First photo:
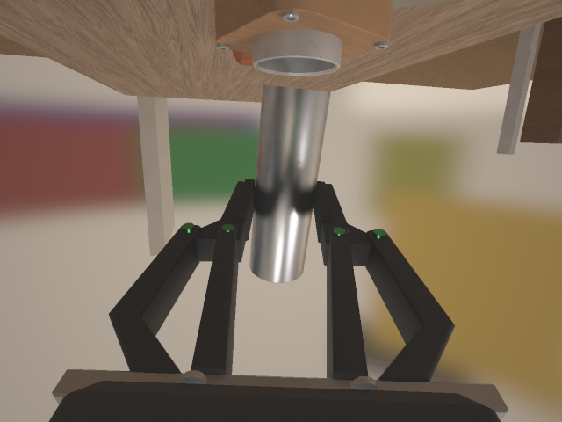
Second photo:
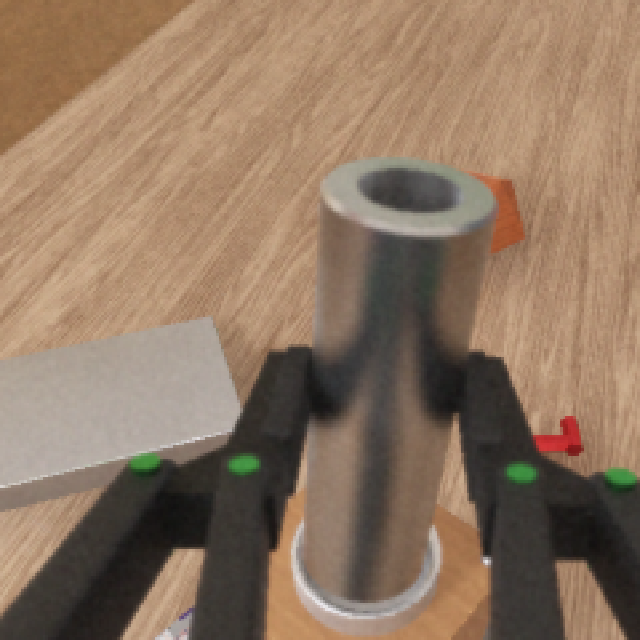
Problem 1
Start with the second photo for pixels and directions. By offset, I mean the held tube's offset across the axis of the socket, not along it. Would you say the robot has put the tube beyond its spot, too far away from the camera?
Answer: No

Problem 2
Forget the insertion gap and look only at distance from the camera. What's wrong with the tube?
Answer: Too close to the camera.

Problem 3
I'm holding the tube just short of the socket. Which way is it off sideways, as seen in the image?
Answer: Left.

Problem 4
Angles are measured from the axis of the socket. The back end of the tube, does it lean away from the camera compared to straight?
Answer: Yes

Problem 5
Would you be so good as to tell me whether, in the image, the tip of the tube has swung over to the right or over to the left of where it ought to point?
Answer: It has swung 4.8° over to the left.

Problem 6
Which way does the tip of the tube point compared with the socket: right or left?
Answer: Left

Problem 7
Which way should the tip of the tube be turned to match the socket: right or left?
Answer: Right
